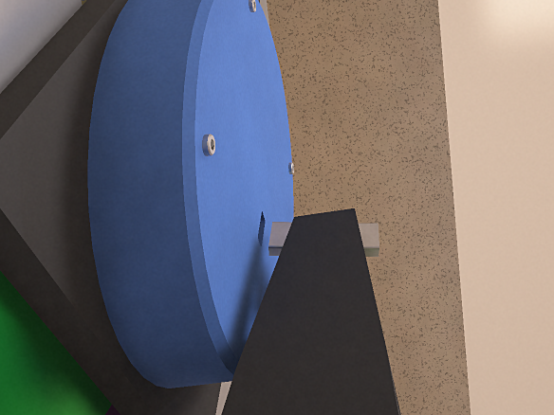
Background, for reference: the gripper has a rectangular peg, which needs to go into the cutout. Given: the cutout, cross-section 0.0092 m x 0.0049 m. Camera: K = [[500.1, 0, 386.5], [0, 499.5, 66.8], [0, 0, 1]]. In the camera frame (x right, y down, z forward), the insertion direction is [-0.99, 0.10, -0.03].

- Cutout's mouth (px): (261, 228)
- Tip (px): (270, 238)
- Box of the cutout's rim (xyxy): [257, 209, 265, 248]
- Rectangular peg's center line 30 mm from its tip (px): (378, 239)
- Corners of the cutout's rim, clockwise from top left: (261, 209), (265, 221), (261, 248), (257, 237)
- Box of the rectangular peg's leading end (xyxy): [268, 220, 272, 256]
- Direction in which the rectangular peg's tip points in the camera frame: [-0.99, -0.05, -0.11]
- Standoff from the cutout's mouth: 2 mm
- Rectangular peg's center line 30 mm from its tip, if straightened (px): (378, 227)
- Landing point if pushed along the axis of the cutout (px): (262, 239)
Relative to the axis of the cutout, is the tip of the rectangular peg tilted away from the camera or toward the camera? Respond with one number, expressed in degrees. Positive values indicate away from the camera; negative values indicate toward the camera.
-7
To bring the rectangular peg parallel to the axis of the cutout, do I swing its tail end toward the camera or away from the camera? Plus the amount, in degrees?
Toward, 7 degrees
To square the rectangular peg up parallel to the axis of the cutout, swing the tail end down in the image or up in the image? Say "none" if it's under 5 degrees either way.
Up
